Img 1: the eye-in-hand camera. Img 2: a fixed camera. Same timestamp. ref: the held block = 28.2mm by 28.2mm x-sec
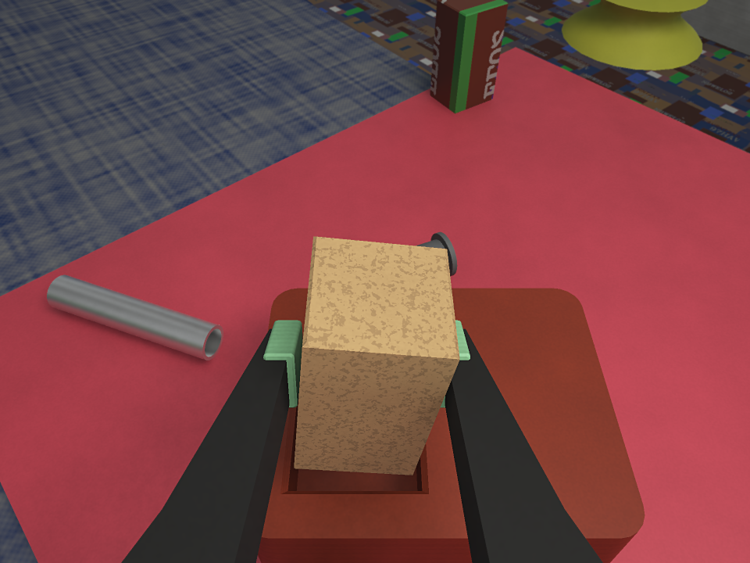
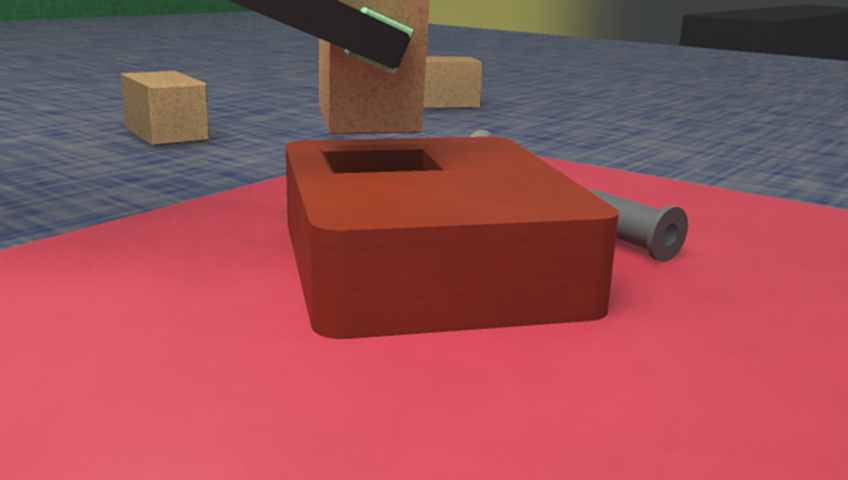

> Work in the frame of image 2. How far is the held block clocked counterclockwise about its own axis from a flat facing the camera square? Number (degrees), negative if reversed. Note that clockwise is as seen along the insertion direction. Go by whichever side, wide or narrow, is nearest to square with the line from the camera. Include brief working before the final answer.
Across its tip, its midline runs from [326, 120] to [410, 119]
Square to the camera, that would run from [325, 117] to [410, 121]
So it's rolled about 10° counterclockwise
=> +10
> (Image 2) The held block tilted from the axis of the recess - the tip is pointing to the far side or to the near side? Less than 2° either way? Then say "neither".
Far side
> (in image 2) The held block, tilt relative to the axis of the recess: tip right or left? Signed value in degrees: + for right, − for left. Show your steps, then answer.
Tip at [368, 119]
30 mm back along its center line: [371, 23]
If it were straight, that would be at [369, 21]
The difference has a component of 2.4 px right
At about 3.32 px/mm, that's 2.4 / 3.32 = 0.7 mm
Its upper end leans asin(0.7 / 30) = 1° that way, so its tip points left
=> -1
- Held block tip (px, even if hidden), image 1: [354, 419]
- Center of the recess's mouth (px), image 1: [356, 427]
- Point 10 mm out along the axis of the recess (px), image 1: [355, 408]
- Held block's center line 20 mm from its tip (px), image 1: [364, 376]
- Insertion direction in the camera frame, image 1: [0.00, 0.67, 0.74]
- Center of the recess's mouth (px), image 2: [382, 157]
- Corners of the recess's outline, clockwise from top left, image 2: [323, 146], [422, 144], [447, 168], [336, 172]
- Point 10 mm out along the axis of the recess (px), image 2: [383, 126]
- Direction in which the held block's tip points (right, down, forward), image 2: [-0.06, 0.89, 0.44]
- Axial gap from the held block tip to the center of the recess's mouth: 12.3 mm
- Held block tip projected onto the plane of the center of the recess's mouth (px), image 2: [368, 157]
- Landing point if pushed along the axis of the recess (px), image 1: [356, 442]
